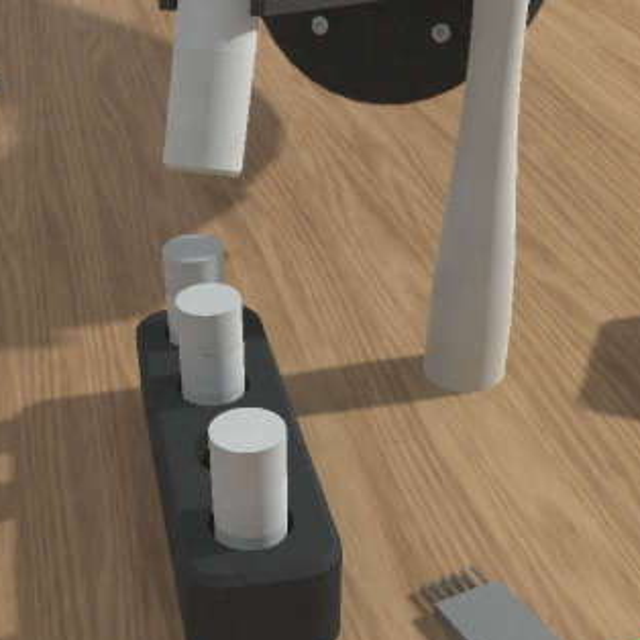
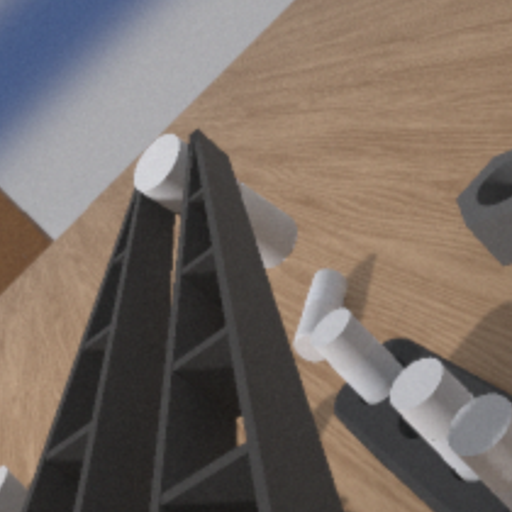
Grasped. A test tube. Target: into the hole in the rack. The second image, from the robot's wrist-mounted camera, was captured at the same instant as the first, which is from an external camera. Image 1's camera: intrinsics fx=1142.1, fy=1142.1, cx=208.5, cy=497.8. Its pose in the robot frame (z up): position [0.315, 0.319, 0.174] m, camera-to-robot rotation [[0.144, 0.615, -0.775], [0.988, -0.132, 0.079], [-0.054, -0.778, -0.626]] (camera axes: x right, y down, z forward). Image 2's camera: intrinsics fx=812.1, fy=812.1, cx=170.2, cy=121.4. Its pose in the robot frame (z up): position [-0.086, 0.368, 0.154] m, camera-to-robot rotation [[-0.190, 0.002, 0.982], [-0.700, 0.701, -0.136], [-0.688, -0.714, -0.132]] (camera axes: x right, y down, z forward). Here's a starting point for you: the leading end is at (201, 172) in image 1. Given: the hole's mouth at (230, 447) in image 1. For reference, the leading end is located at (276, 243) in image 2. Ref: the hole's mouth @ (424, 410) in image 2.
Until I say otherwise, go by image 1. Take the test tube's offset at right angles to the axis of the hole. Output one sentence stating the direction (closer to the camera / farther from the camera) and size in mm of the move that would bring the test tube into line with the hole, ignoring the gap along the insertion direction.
Move it 3.2 mm closer to the camera.
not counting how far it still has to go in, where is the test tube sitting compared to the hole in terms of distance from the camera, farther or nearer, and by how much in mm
farther, 3.2 mm
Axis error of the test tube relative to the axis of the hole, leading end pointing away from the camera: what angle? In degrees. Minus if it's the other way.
-21
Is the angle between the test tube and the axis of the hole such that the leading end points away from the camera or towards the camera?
towards
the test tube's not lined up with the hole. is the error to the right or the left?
to the left
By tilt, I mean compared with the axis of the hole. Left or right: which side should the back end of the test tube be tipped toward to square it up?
Left
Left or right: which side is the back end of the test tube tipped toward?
Right
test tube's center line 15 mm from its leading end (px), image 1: (210, 88)
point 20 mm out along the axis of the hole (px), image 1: (226, 371)
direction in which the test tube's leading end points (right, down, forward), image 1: [-0.11, 0.95, 0.30]
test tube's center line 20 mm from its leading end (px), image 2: (222, 206)
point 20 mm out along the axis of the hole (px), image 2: (375, 359)
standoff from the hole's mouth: 62.4 mm
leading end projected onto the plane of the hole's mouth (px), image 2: (437, 408)
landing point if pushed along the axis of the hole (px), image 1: (217, 440)
